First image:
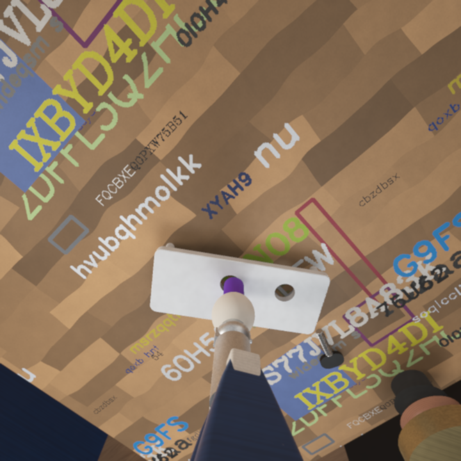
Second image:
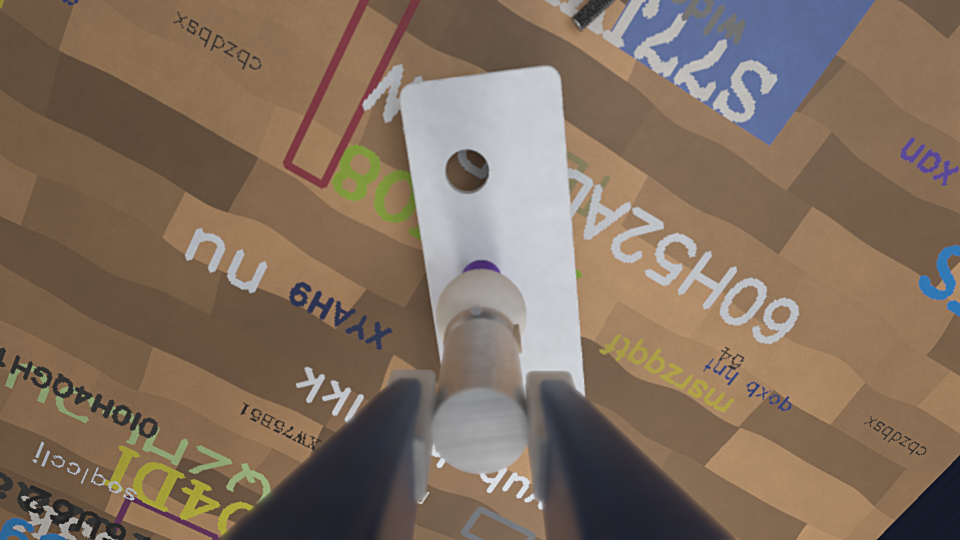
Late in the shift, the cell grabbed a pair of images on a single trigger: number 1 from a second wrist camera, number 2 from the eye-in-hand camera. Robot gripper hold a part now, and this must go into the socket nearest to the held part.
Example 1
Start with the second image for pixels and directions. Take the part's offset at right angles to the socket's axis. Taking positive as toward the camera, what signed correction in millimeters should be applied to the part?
-2 mm
